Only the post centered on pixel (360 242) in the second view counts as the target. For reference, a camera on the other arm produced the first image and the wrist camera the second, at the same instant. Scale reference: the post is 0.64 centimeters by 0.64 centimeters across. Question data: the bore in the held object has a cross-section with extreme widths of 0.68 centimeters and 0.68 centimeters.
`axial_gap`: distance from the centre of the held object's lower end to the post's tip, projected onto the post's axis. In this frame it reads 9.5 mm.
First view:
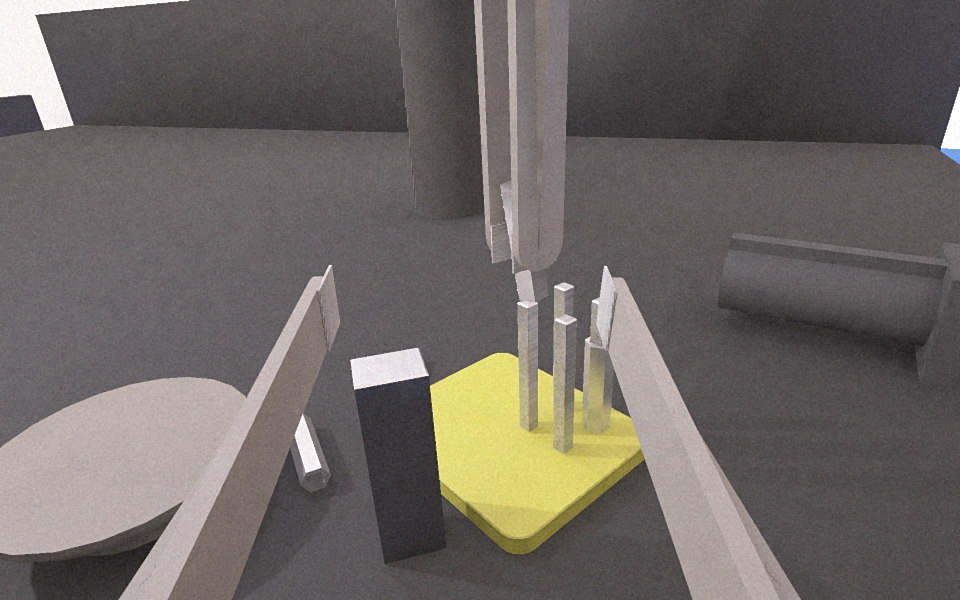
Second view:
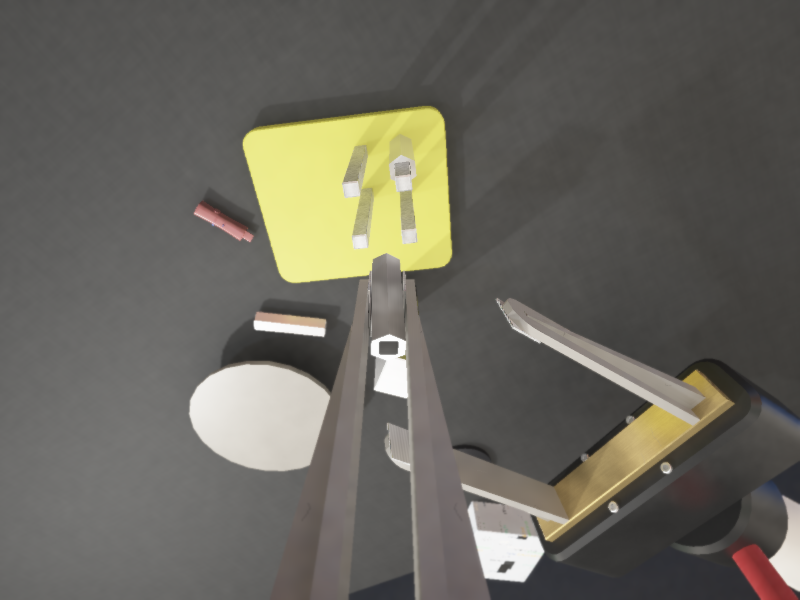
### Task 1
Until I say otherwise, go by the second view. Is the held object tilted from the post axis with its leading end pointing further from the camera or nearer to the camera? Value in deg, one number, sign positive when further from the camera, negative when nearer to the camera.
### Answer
-10
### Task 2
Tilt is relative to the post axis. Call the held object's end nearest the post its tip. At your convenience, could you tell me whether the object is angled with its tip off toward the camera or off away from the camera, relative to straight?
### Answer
Toward
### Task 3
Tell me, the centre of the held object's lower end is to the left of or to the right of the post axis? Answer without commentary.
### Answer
right
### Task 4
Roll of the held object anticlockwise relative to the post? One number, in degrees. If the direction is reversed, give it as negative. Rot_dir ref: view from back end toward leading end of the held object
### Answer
-9
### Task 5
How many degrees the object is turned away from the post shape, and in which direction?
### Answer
9° clockwise
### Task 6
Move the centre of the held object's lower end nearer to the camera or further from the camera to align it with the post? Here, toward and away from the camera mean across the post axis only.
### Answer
nearer
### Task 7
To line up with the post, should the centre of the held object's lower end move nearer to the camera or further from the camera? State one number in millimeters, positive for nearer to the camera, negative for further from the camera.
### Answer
5
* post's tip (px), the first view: (527, 302)
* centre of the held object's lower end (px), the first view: (533, 293)
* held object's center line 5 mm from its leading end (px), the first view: (531, 283)
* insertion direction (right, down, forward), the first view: [0.05, 0.90, 0.43]
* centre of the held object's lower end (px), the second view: (385, 265)
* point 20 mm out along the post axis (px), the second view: (356, 263)
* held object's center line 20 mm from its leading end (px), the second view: (386, 297)
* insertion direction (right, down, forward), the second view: [-0.01, -0.52, 0.85]
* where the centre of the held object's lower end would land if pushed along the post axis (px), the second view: (386, 255)
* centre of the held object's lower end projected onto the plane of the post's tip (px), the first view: (533, 315)
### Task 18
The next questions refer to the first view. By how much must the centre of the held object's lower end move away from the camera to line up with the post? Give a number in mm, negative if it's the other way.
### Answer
12
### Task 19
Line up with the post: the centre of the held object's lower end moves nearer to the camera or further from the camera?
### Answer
further
